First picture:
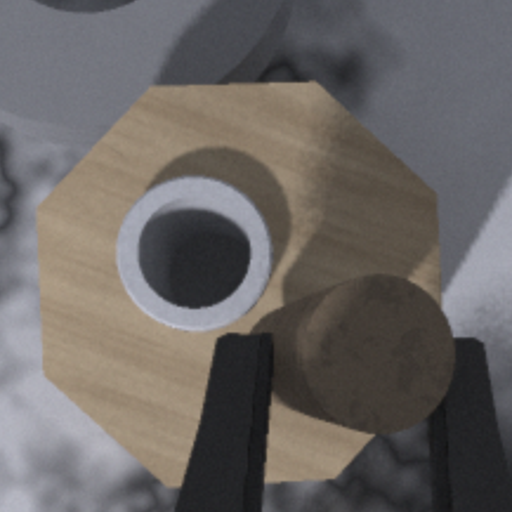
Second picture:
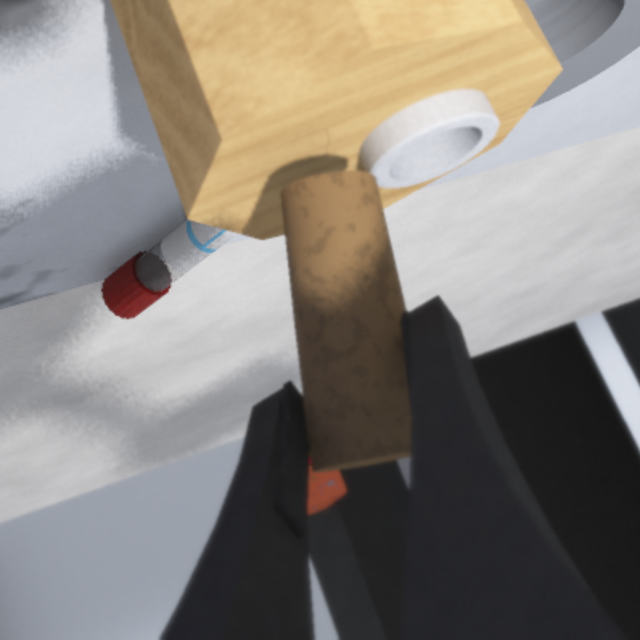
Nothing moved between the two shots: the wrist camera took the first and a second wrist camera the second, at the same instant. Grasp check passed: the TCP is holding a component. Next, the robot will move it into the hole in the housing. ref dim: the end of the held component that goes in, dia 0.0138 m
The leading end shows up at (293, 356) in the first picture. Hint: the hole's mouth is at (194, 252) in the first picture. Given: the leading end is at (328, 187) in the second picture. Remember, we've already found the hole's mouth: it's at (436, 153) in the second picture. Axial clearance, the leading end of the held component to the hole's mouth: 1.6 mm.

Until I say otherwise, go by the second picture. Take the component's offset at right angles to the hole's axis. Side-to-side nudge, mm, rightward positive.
14.8 mm
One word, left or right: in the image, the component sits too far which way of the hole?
left
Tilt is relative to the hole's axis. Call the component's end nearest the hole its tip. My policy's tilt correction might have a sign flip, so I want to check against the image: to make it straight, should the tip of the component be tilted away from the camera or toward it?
The tip should be tilted away from the camera.
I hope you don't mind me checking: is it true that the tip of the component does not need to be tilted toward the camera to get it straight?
Yes
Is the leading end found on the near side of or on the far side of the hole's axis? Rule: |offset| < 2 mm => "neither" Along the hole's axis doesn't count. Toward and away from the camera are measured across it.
near side
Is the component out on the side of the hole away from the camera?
No
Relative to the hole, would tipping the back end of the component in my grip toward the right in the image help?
Yes
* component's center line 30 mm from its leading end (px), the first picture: (369, 354)
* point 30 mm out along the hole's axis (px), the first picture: (165, 215)
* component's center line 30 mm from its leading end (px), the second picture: (369, 430)
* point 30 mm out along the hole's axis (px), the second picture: (534, 359)
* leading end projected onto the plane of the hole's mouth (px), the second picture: (323, 176)
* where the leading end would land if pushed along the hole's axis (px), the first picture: (293, 356)
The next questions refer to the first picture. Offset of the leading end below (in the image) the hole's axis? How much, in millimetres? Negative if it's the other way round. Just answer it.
13.0
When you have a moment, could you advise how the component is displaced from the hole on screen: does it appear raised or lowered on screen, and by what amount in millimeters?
Lowered, 13.0 mm
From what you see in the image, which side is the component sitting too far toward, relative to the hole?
The right
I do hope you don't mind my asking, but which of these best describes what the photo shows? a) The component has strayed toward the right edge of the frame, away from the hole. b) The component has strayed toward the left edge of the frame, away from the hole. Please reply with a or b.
a
